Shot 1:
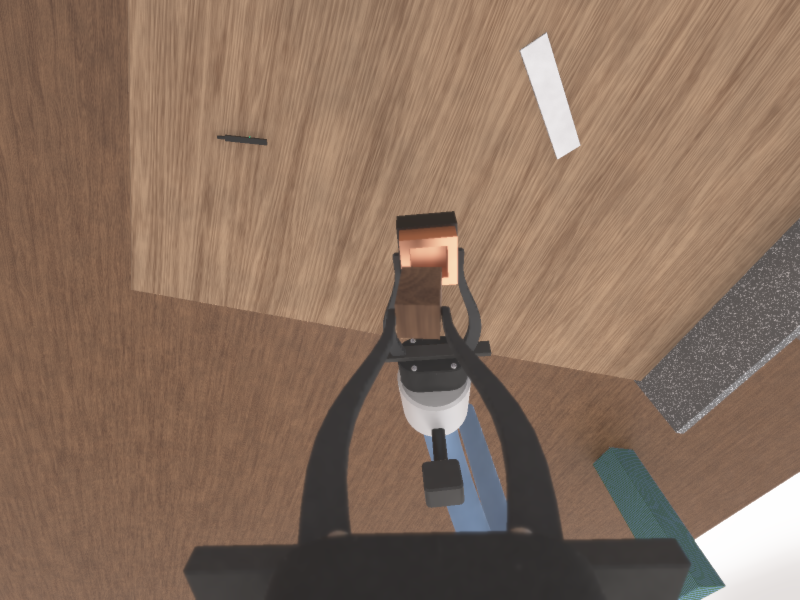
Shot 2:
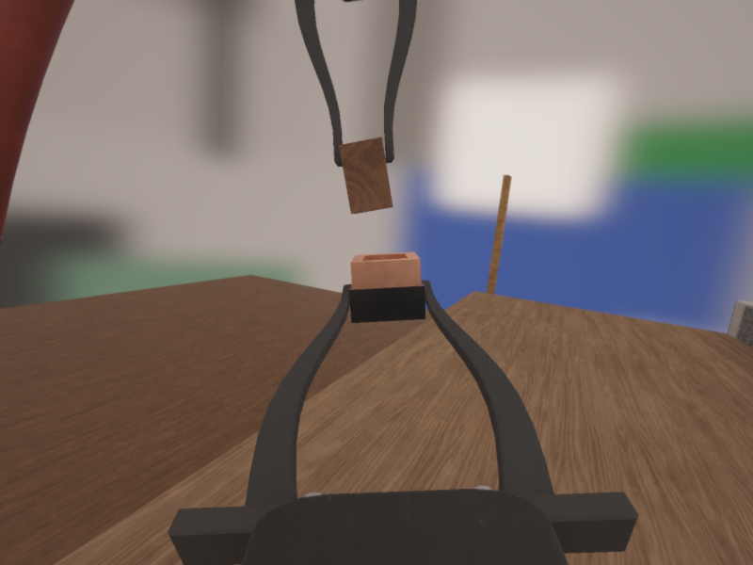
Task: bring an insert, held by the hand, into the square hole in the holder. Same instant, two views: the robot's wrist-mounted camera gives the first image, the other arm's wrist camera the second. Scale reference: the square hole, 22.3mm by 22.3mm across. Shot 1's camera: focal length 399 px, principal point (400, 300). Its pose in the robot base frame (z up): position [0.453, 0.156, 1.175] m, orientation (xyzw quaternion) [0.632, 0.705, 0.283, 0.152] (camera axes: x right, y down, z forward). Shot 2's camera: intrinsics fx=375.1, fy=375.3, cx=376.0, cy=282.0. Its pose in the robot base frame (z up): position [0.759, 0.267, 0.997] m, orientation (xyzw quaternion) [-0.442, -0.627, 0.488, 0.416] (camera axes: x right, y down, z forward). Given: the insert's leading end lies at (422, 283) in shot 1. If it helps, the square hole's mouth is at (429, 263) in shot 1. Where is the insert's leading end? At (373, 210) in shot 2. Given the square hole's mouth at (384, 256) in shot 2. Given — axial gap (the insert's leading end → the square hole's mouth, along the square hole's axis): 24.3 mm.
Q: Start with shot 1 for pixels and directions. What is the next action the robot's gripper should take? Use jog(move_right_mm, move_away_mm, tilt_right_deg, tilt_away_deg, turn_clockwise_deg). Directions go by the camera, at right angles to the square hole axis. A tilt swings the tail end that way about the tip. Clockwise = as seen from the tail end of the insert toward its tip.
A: jog(4.8, 3.4, 6, 1, -2)
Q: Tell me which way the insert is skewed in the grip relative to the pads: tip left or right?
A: right
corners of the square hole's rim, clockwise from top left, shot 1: (409, 248), (447, 245), (448, 277), (412, 280)
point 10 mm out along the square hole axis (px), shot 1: (430, 272)
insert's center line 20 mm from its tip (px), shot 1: (419, 305)
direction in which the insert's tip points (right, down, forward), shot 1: [0.11, -0.61, 0.79]
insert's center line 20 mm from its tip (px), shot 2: (366, 170)
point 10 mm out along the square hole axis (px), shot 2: (383, 237)
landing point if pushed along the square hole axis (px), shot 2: (375, 256)
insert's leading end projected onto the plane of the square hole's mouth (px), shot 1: (420, 259)
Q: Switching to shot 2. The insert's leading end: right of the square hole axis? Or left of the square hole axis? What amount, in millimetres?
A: 4.9 mm left
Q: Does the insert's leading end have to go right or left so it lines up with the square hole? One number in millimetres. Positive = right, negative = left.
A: +4.9
